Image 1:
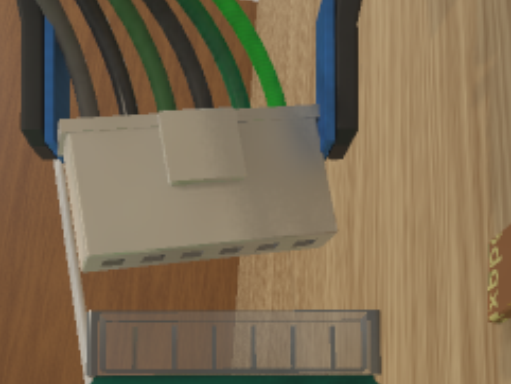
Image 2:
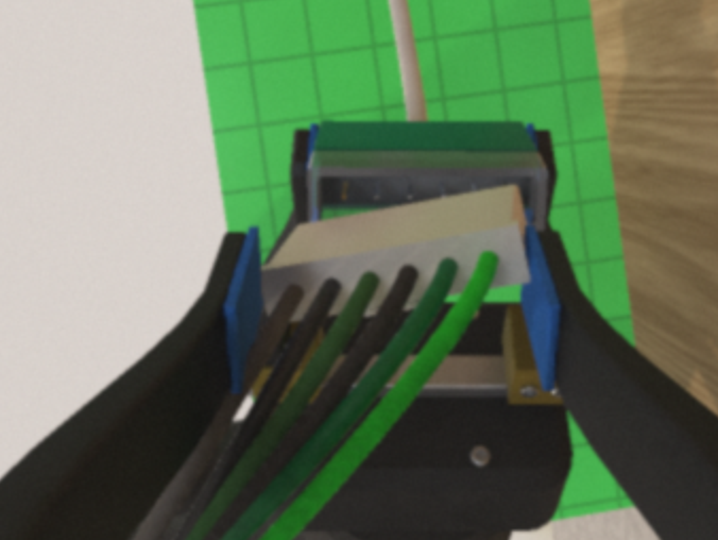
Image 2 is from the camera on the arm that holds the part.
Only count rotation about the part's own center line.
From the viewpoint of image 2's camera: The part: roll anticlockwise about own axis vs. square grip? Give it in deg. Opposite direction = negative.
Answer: 14
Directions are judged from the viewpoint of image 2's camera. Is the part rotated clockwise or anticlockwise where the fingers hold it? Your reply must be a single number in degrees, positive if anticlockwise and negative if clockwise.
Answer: 14
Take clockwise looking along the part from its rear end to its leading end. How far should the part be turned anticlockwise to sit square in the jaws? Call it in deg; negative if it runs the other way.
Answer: -14
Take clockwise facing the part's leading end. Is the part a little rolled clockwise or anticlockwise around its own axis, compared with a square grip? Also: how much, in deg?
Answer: Clockwise, 14°
